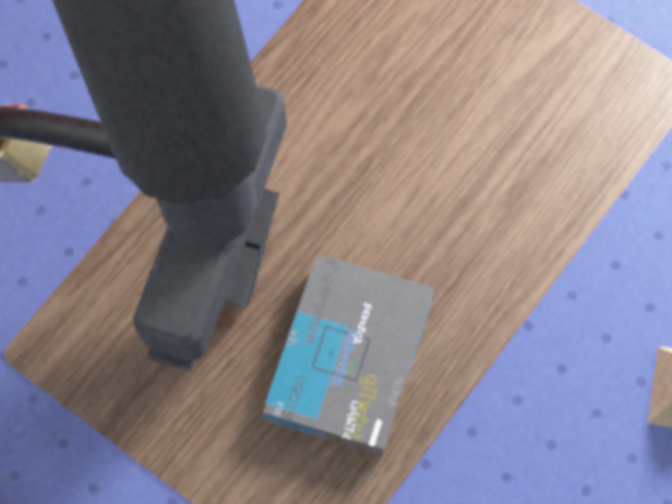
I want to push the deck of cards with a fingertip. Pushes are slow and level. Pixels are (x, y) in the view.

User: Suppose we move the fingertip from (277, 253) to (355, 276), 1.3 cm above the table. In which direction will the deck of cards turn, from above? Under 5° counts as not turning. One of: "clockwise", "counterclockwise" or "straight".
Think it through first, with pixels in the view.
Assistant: In the view, it goes mostly right.
The center of mass is at (349, 354).
The push's line passes above the center of mass.
Pushing right, above the center of mass, turns it clockwise.
Answer: clockwise
